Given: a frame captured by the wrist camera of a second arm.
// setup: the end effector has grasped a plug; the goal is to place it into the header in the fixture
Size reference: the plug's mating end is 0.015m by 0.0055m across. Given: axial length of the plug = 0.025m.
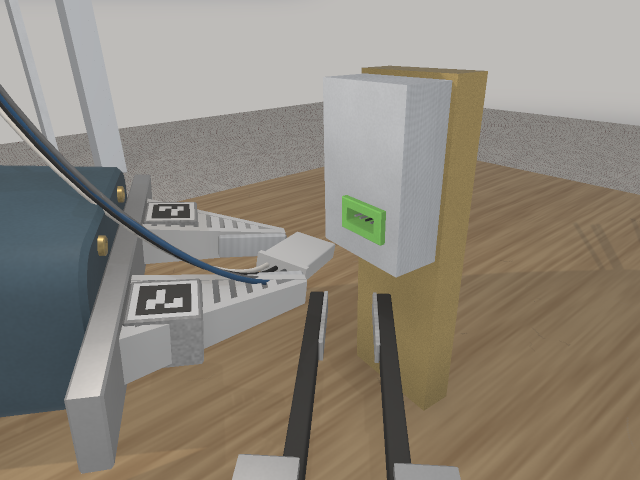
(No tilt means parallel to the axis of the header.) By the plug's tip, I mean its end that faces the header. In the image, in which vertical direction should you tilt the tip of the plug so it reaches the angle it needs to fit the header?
Down
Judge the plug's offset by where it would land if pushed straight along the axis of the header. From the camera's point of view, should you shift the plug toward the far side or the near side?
The near side
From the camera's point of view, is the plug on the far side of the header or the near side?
The far side
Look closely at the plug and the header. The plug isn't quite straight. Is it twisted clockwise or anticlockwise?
clockwise
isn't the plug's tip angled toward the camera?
no
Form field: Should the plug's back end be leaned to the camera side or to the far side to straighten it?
The back end should be leaned 30.6° to the far side.
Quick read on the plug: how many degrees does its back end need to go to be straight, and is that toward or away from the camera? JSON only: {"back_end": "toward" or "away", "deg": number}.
{"back_end": "away", "deg": 30.6}
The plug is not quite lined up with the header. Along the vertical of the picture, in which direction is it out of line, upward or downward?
Downward
